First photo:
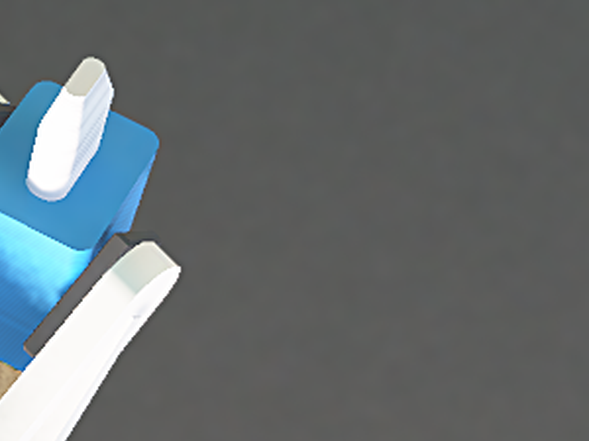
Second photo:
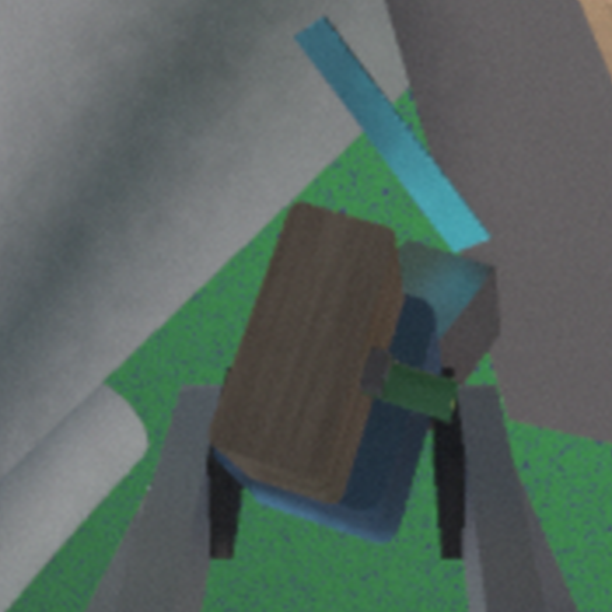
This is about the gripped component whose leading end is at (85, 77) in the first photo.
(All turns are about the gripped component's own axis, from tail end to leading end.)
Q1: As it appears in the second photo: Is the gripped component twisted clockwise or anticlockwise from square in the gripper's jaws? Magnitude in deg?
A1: clockwise, 17.9 degrees

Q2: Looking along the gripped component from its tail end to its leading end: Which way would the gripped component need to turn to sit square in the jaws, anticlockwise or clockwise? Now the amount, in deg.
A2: anticlockwise, 17.9 degrees

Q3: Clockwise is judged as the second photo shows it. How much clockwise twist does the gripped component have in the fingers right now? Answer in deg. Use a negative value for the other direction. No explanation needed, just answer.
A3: 17.9

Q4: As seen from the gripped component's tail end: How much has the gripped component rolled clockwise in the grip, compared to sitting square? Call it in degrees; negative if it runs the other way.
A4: 17.9
